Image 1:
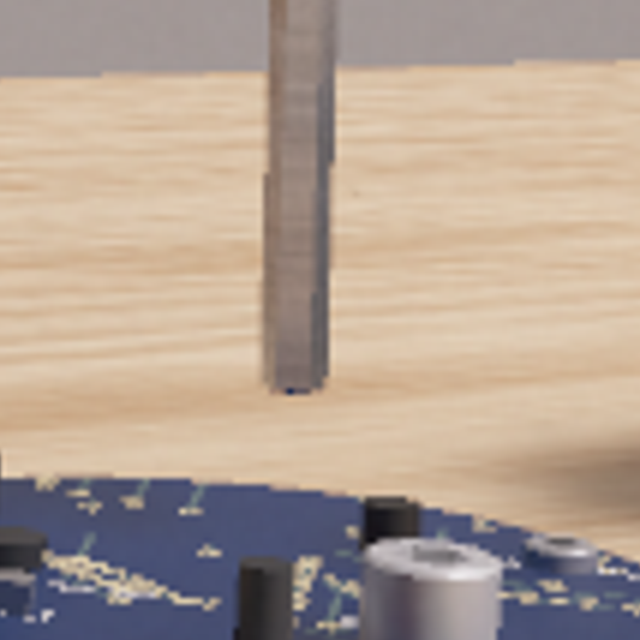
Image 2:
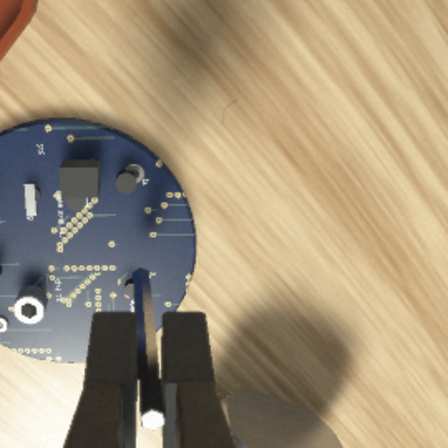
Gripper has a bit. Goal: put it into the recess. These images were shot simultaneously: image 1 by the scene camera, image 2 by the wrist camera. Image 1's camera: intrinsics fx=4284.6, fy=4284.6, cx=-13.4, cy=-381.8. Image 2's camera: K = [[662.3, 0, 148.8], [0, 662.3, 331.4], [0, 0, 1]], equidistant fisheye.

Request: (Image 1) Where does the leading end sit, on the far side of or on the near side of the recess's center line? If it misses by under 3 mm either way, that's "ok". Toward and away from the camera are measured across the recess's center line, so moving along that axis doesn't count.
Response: far side
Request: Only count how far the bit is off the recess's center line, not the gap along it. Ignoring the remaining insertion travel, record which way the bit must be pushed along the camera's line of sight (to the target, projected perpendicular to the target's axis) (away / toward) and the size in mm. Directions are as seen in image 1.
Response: Toward, 36 mm
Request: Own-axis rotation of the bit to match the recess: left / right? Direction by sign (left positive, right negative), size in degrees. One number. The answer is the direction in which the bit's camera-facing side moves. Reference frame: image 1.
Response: 5
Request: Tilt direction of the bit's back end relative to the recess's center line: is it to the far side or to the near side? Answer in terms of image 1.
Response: far side
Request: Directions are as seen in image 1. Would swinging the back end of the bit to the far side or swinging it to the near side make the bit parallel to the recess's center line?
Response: near side
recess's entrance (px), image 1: [432, 555]
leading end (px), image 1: [292, 389]
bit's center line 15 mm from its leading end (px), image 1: [298, 202]
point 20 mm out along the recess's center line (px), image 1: [449, 277]
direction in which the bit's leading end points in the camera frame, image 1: [-0.03, 1.00, -0.02]
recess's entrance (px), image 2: [28, 310]
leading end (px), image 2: [141, 275]
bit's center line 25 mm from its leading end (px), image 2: [144, 313]
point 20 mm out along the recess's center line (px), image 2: [17, 344]
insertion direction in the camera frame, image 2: [0.00, -0.50, 0.87]
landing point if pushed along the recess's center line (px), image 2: [141, 269]
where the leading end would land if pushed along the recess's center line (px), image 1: [289, 438]
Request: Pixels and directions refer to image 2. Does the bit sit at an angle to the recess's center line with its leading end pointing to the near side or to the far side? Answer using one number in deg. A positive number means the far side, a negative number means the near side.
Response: 2
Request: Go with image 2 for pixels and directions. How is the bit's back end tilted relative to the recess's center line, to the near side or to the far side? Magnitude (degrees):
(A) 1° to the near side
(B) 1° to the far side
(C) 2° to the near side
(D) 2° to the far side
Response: C
